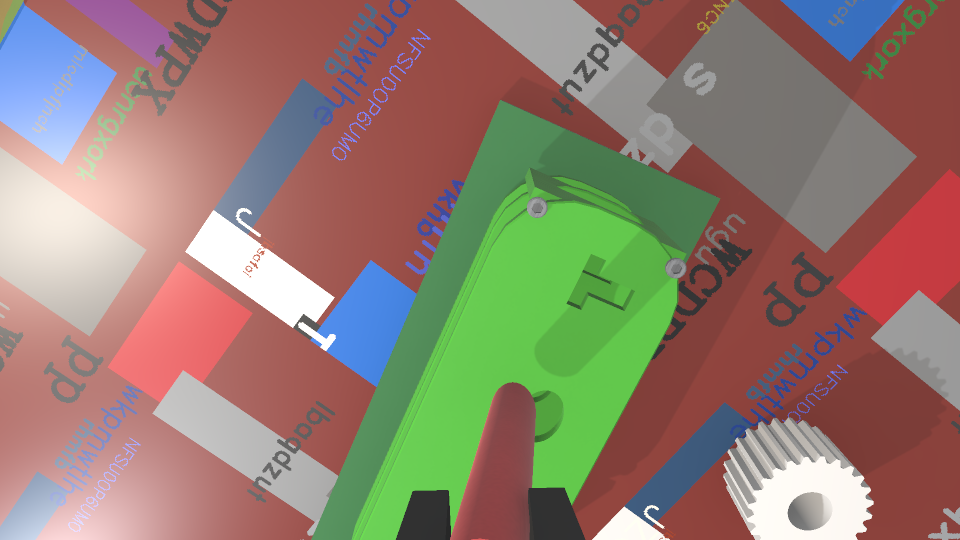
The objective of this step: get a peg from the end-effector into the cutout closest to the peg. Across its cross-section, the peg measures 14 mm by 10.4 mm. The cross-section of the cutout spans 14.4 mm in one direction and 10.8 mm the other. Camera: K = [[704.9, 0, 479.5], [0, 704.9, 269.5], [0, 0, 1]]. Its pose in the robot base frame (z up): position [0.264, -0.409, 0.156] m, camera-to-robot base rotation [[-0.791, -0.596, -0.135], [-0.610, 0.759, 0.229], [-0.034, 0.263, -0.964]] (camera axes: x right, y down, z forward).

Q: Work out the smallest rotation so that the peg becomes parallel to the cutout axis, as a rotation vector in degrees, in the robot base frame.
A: [-7, -10, 0]
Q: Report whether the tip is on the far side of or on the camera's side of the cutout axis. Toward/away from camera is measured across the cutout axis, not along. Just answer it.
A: Camera's side
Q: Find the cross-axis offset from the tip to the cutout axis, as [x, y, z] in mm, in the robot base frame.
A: [-8.8, 0.3, 0.0]
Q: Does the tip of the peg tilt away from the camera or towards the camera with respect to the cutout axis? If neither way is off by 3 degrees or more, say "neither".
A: Away
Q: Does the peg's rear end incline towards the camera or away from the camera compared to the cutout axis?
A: Towards
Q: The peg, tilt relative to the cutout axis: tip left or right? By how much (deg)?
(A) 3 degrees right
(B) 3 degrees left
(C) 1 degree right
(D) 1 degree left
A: A
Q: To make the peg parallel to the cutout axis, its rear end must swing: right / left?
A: Right
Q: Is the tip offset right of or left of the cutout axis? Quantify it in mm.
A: 6.3 mm left
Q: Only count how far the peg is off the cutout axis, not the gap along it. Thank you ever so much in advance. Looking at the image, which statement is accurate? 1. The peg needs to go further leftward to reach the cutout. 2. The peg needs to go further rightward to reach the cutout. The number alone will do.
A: 2
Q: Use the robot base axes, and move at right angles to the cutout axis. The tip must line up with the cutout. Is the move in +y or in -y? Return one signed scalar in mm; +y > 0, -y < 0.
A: 0.3
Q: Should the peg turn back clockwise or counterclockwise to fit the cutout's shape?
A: clockwise
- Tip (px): [513, 412]
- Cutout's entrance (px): [540, 416]
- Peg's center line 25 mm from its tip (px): [507, 447]
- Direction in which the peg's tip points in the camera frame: [0.09, -0.07, 0.99]
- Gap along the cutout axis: 9.1 mm
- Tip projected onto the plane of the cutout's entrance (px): [512, 395]
